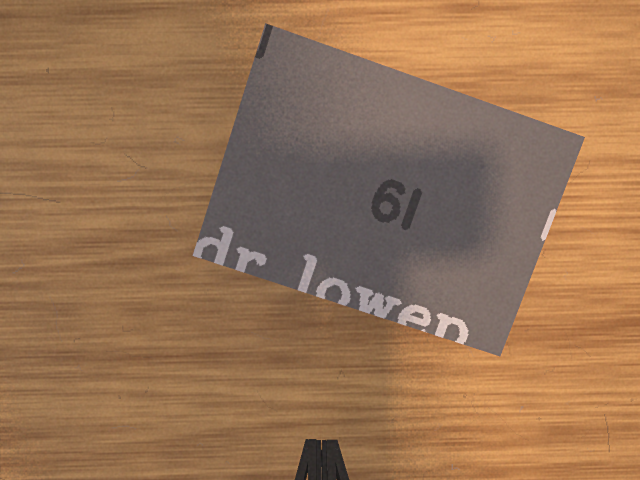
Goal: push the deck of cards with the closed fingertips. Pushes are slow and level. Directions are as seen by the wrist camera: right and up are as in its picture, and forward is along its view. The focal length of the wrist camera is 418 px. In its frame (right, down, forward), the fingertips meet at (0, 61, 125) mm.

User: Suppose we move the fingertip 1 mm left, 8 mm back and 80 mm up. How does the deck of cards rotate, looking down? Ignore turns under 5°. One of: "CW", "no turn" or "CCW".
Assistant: CW

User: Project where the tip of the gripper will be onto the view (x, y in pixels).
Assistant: (317, 170)

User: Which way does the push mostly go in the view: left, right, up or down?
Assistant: up
